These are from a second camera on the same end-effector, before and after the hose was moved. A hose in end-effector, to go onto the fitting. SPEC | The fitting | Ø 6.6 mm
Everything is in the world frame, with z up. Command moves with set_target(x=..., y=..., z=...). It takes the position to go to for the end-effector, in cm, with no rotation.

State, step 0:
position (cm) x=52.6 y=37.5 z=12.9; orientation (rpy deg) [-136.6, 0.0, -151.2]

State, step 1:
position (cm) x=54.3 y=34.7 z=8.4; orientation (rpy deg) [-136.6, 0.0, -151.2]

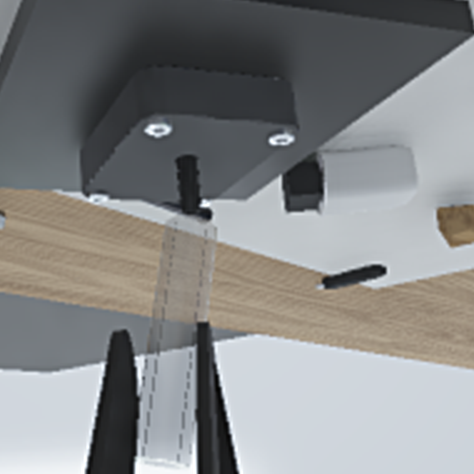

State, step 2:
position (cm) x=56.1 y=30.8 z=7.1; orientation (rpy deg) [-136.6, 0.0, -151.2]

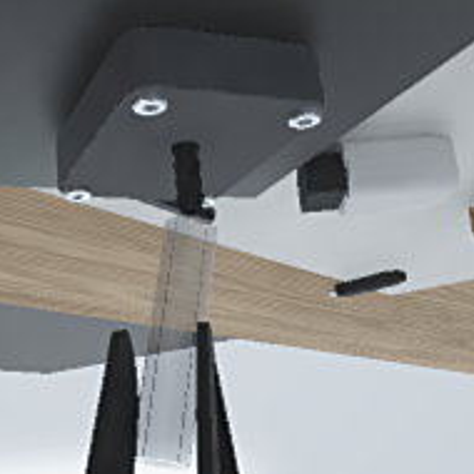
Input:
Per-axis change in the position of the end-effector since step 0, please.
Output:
x=3.5 y=-6.7 z=-5.8
